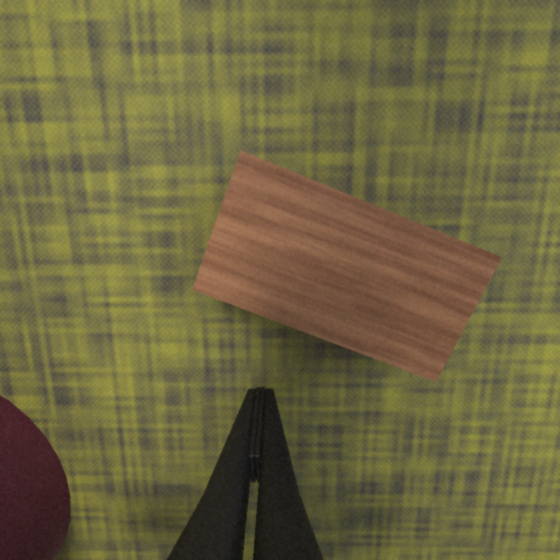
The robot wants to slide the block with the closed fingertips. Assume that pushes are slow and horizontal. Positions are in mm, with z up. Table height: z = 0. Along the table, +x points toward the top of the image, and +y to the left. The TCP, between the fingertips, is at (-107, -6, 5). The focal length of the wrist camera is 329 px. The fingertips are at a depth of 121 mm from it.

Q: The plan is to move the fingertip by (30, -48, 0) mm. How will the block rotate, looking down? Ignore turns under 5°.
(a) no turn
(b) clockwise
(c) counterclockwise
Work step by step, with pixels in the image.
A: The push goes from (261, 398) to (398, 320).
In the image, it goes mostly right.
The center of mass is at (335, 265). Projected to the push's height, it's at (331, 260).
The push's line passes below the center of mass.
Pushing right, below the center of mass, turns it counterclockwise.
Answer: c
